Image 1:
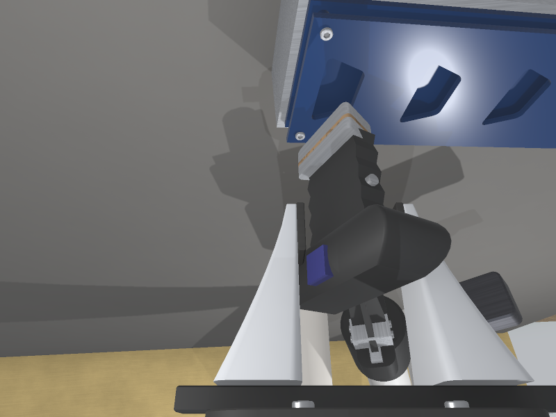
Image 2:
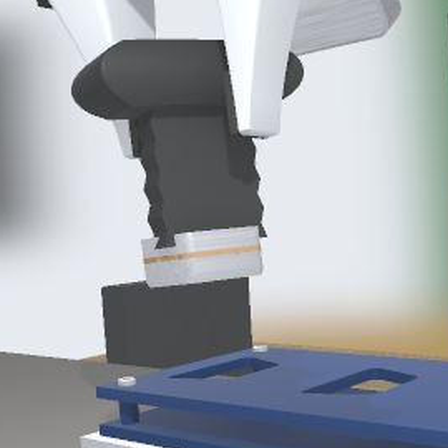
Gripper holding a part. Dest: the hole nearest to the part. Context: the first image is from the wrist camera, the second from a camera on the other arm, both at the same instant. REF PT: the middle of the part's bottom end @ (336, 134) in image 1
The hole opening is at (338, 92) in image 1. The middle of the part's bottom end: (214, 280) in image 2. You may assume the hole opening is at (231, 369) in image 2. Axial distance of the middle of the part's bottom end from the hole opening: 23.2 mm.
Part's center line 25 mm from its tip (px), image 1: (342, 190)
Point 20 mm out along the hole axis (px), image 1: (346, 129)
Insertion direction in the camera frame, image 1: [-0.07, -0.86, 0.50]
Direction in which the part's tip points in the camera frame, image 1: [0.00, -0.86, 0.51]
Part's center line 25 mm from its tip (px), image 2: (202, 184)
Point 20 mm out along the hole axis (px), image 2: (227, 292)
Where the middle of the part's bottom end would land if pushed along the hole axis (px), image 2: (219, 367)
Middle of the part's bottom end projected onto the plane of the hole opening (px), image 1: (328, 91)

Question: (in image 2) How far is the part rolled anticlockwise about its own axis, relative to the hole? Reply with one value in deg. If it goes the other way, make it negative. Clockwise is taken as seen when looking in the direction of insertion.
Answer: -21

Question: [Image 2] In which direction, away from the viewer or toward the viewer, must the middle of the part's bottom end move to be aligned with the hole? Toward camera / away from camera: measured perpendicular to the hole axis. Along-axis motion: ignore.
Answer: Toward

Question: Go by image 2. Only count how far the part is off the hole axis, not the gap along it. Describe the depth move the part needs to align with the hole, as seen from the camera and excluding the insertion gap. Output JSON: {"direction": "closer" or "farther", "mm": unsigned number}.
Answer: {"direction": "closer", "mm": 3}

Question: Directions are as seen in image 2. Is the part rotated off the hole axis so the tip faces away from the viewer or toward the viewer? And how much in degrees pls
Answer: 3 deg toward

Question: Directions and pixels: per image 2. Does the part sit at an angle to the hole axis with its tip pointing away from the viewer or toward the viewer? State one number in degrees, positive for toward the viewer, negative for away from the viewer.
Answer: 3

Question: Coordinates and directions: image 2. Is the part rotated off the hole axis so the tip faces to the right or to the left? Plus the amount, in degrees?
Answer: 3 deg right

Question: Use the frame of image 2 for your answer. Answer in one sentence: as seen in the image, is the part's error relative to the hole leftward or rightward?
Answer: Its error is leftward.

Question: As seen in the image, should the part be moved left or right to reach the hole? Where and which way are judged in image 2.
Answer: Right

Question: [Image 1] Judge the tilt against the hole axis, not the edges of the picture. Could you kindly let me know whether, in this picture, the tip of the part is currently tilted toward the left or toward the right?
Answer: The tip is tilted toward the right.

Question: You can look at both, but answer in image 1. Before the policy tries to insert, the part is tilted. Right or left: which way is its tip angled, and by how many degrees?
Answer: Right, 4 degrees
